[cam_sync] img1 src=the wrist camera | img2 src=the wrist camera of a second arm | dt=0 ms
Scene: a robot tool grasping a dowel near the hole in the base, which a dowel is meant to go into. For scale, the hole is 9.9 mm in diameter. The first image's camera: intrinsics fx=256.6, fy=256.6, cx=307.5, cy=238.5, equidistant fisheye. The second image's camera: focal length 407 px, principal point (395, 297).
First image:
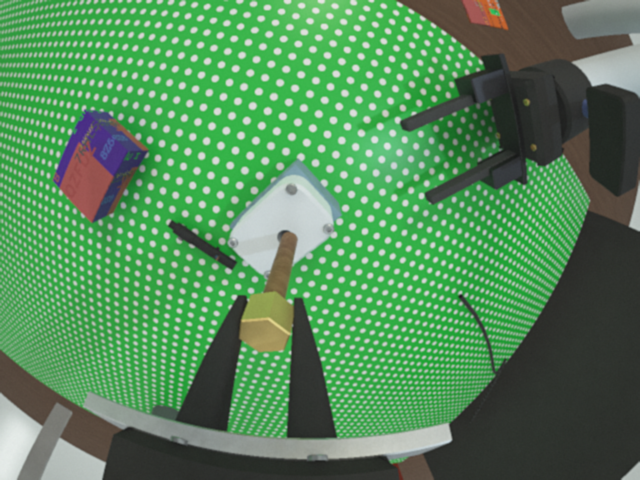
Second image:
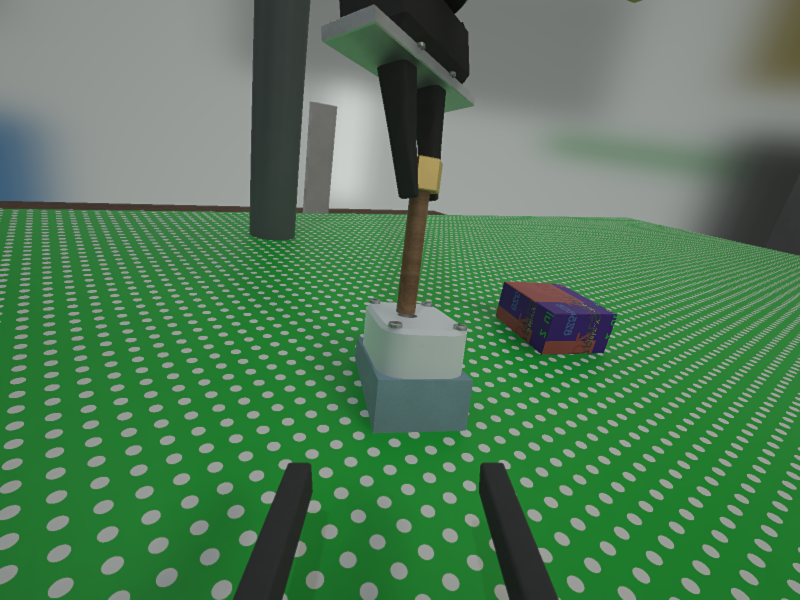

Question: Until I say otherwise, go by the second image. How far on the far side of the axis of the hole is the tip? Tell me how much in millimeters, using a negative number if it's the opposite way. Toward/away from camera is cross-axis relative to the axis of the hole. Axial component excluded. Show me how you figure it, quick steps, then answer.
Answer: The second image: tip at (405, 312), hole at (407, 315)
The first image: tip at (289, 239), hole at (285, 237)
Let g be the gap along the axis, d the offset away from the second image's camera, and s the offset to the right in the second image
s ≈ -1.2 mm
In the second image it looks 1.1 mm out along the axis: 0.98 g + 0.22 d = 1.1
In the first image it looks 2.6 mm across the axis (right is positive): -0.77 d - 0.63 s = 2.6
Solving: g = 1.7 mm, d = -2.4 mm
Answer: -2.4
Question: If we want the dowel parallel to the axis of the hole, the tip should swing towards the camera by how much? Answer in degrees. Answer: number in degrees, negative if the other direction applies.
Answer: -2
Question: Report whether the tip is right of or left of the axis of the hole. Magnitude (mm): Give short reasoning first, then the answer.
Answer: Tip at (405, 312), hole at (407, 315)
Gap along the axis ≈ 1.7 mm
Pushed straight in, it lands at (405, 316)
Its miss has a component of 2.3 px left
Scale that way ≈ 2.02 px/mm
Offset = 2.3 / 2.02 = 1.1 mm
Answer: left, 1.1 mm
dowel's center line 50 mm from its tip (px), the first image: (274, 294)
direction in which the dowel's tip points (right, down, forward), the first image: [0.06, -0.45, 0.89]
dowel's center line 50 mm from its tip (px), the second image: (417, 209)
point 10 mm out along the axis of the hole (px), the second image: (409, 295)
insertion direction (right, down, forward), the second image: [-0.10, 0.98, 0.18]
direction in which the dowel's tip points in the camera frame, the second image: [-0.11, 0.98, 0.14]
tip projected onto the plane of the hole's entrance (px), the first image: (290, 237)
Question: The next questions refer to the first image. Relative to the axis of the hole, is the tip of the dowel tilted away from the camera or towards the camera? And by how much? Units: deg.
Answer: towards, 1°
